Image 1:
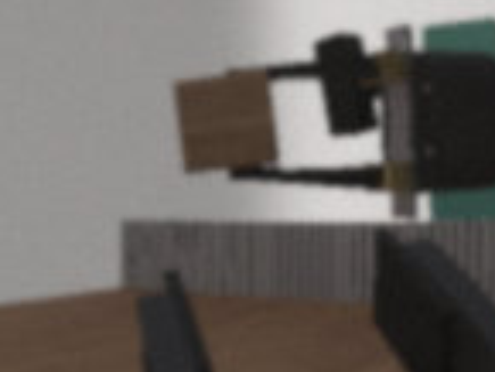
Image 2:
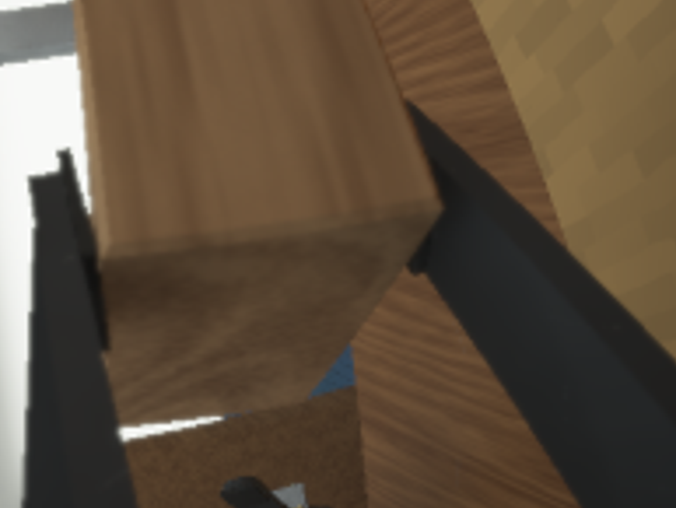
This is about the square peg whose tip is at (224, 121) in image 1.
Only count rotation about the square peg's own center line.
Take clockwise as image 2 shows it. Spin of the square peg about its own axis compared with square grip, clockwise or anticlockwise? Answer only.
Clockwise

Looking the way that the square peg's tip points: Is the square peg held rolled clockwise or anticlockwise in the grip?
Clockwise
